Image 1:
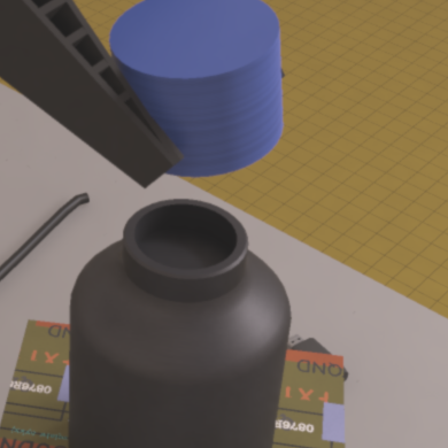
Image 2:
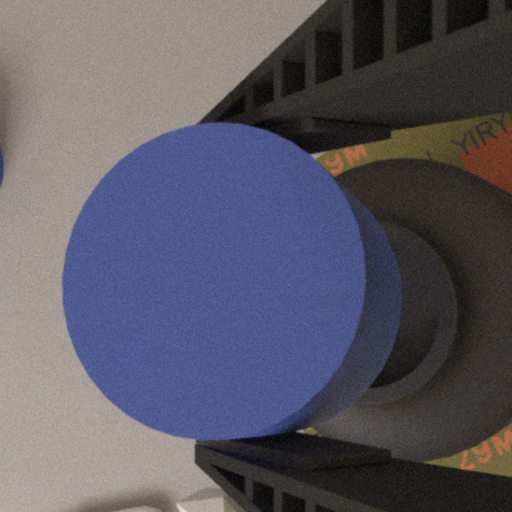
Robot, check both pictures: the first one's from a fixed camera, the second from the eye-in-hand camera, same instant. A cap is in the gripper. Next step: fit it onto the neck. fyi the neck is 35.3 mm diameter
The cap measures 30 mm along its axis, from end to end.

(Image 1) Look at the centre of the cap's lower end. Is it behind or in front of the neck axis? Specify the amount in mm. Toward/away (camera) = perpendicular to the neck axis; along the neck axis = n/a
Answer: In front, 4.0 mm

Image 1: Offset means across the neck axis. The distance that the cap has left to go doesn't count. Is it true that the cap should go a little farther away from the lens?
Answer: Yes

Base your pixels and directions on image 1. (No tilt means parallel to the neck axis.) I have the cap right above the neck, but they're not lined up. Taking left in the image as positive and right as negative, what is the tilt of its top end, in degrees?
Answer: 8°

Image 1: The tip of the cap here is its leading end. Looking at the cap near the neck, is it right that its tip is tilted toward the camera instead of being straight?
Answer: No
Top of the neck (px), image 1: (185,235)
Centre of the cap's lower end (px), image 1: (201,128)
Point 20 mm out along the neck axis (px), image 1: (190,178)
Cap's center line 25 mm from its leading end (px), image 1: (194,46)
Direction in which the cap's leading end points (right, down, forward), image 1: [0.14, 0.79, 0.60]
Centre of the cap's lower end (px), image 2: (269,300)
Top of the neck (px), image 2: (363,312)
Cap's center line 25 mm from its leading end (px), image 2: (218,283)
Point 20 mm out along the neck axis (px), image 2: (331,313)
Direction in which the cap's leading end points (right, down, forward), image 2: [0.28, 0.10, 0.96]
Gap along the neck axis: 39.6 mm
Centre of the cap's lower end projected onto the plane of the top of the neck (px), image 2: (344,299)
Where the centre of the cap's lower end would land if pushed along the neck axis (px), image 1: (191,245)
